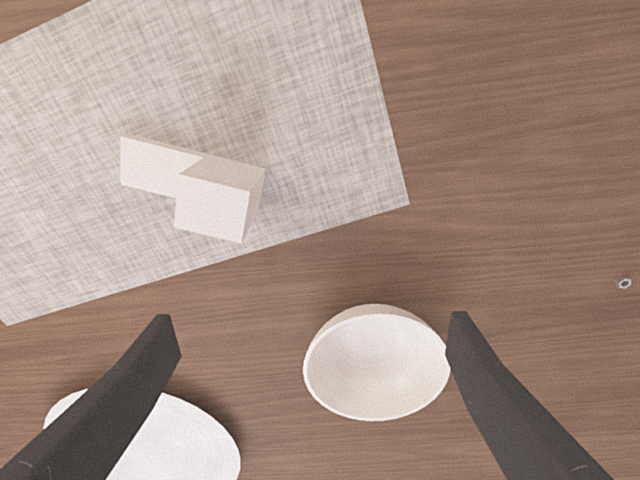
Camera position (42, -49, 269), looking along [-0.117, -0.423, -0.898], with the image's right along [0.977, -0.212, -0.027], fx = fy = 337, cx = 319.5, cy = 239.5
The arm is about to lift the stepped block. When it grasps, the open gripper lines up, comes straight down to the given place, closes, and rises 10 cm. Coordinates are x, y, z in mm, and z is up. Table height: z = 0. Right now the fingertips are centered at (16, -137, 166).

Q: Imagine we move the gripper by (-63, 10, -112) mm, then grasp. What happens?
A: It's held firmly, and lifts cleanly.
